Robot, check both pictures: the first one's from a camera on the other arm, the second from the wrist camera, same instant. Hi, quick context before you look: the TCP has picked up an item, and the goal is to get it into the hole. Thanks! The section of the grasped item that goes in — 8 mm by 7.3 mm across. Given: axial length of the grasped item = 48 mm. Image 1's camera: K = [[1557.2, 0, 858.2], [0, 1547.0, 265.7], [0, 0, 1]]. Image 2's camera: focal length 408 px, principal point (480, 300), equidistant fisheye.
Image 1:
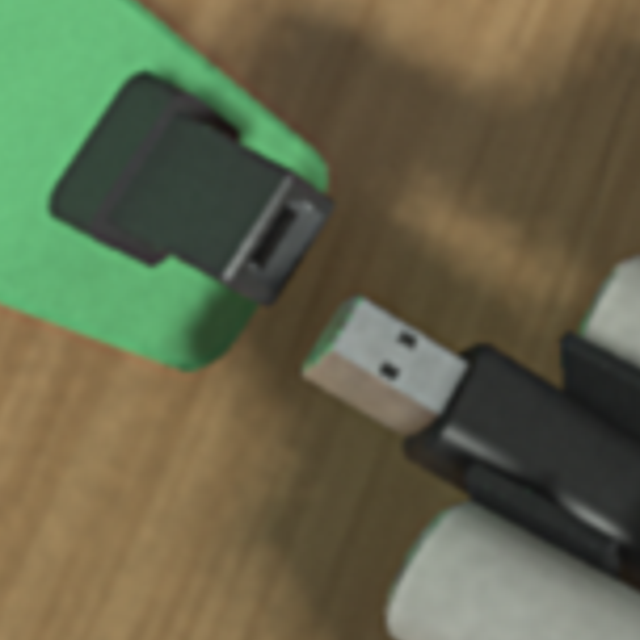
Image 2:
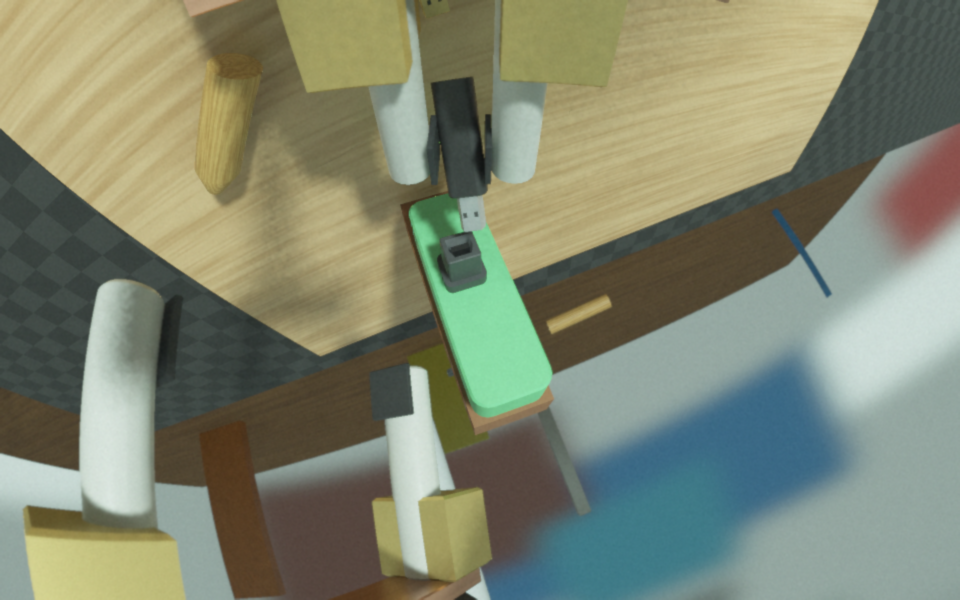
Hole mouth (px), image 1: (283, 242)
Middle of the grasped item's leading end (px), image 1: (332, 330)
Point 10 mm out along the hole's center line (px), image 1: (373, 290)
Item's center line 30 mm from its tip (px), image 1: (591, 488)
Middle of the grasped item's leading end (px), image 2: (473, 227)
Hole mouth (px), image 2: (460, 245)
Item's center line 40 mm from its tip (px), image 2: (456, 105)
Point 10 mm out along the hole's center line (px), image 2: (458, 228)
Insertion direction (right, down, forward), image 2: [0.00, 0.45, 0.89]
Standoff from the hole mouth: 0.0087 m
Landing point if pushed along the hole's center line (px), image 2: (474, 242)
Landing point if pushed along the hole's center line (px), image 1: (254, 288)

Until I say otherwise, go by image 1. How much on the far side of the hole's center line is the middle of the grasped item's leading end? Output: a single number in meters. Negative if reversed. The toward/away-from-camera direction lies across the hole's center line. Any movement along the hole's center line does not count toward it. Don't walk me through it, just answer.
-0.0003

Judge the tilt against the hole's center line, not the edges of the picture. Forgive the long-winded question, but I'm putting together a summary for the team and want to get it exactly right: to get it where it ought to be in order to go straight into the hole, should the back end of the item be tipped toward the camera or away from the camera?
Toward

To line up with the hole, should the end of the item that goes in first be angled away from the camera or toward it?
away

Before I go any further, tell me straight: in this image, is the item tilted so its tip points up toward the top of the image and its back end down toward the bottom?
Yes

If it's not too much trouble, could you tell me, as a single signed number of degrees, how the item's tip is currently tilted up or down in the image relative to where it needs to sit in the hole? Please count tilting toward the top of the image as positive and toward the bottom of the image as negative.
+4°

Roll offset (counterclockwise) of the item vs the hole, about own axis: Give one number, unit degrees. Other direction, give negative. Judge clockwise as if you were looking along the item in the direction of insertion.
-19

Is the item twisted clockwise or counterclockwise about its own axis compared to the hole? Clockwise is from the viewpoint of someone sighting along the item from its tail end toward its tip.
Clockwise
